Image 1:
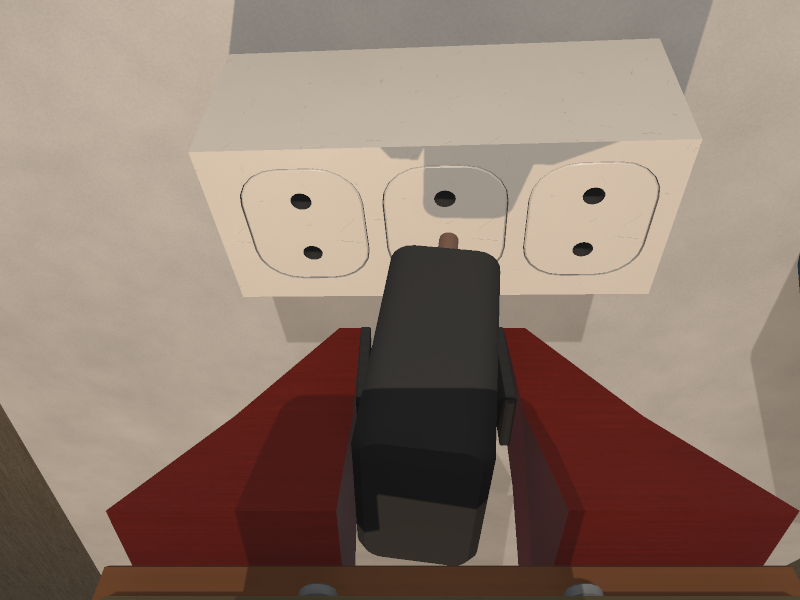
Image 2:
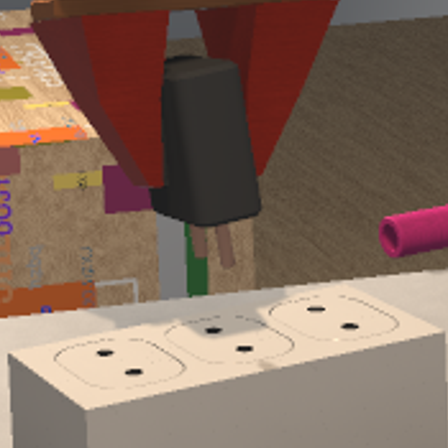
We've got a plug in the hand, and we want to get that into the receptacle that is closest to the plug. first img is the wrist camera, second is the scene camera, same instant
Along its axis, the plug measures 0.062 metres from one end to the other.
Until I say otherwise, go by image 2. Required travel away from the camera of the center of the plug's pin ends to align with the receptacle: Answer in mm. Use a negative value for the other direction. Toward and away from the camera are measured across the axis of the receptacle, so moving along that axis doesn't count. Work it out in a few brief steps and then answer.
Image 2: tip at (215, 261), receptacle at (228, 339)
Image 1: tip at (446, 270), receptacle at (445, 226)
Let g be the gap along the axis, d the offset away from image 2's camera, and s the offset to the right in image 2
s ≈ -3.1 mm
In image 2 it looks 23.3 mm out along the axis: 0.94 g + 0.34 d = 23.3
In image 1 it looks 10.4 mm out along the axis: 0.69 g - 0.64 d + 0.35 s = 10.4
Solving: g = 22.5 mm, d = 6.3 mm
Answer: -6.3

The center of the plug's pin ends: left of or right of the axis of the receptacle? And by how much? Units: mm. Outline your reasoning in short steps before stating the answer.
Tip at (215, 261), receptacle at (228, 339)
Gap along the axis ≈ 22.6 mm
Pushed straight in, it lands at (218, 332)
Its miss has a component of 10.1 px left
Scale that way ≈ 3.28 px/mm
Offset = 10.1 / 3.28 = 3.1 mm
Answer: Left, 3.1 mm

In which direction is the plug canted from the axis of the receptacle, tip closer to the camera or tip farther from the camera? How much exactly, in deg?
Closer, 4°

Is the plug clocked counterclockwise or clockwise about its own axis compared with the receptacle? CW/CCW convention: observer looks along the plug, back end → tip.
Clockwise

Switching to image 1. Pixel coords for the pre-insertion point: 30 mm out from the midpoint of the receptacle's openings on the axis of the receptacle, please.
(445, 313)

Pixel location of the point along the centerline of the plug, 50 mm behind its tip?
(425, 449)

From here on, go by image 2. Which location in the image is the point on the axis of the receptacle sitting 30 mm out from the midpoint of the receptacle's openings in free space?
(224, 244)

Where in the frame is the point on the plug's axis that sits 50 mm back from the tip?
(188, 102)

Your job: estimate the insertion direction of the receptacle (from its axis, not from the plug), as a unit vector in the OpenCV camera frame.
[0.05, 0.99, 0.09]

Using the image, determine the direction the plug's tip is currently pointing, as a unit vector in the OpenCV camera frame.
[0.17, 0.99, 0.01]

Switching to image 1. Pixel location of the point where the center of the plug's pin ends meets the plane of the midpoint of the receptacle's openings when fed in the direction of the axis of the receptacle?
(446, 206)

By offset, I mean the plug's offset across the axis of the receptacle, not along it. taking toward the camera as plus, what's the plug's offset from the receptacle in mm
+6.9 mm

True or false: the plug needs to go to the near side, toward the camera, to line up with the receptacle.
False
